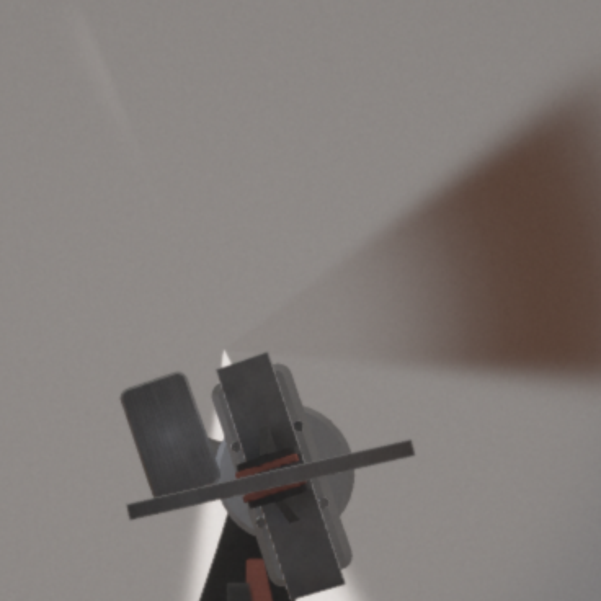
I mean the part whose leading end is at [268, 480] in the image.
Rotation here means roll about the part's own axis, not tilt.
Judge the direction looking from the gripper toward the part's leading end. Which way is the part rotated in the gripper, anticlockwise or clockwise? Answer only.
anticlockwise

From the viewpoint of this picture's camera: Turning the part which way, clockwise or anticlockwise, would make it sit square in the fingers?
anticlockwise

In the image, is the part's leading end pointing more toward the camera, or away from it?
toward

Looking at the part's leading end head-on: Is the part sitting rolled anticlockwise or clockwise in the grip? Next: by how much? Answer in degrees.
5.0° clockwise
